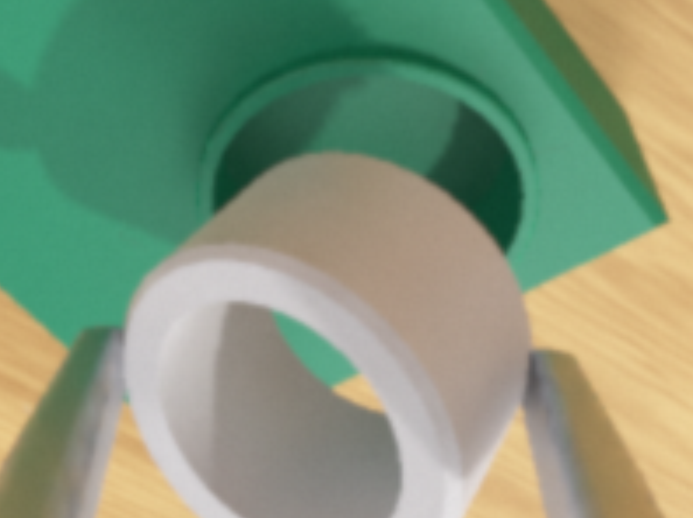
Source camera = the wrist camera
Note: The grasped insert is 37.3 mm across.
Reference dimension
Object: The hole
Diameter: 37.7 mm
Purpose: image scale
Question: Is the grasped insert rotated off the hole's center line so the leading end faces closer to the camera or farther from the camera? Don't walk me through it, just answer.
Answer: farther
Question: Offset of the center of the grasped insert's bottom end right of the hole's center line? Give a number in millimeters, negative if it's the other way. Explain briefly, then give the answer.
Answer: Leading end at (368, 307), hole at (366, 206)
Gap along the axis ≈ 14.0 mm
Pushed straight in, it lands at (365, 223)
Its miss has a component of 1.8 px left
Scale that way ≈ 8.25 px/mm
Offset = 1.8 / 8.25 = 0.2 mm
Answer: -0.2
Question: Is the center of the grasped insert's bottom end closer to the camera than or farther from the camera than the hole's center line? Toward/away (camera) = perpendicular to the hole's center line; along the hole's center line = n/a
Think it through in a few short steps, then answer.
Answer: Leading end at (368, 307), hole at (366, 206)
Gap along the axis ≈ 14.0 mm
Pushed straight in, it lands at (365, 223)
Its miss has a component of 16.9 px farther from the camera
Scale that way ≈ 6.45 px/mm
Offset = 16.9 / 6.45 = 2.6 mm
Answer: farther
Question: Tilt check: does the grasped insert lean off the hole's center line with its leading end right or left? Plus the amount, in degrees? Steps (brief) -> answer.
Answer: Leading end at (368, 307)
20 mm back along its center line: (280, 418)
If it were straight, that would be at (374, 462)
The difference has a component of 93.2 px left
At about 10.47 px/mm, that's 93.2 / 10.47 = 8.9 mm
Its tail end leans asin(8.9 / 20) = 26° that way, so its leading end points right
Answer: right, 26°
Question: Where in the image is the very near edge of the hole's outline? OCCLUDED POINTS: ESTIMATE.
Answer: (361, 75)
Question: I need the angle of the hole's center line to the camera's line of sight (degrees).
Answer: 40°
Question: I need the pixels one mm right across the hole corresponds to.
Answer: 8.3
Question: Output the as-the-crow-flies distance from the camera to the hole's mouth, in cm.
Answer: 13.8 cm
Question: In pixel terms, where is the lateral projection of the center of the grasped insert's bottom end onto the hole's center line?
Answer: (369, 289)
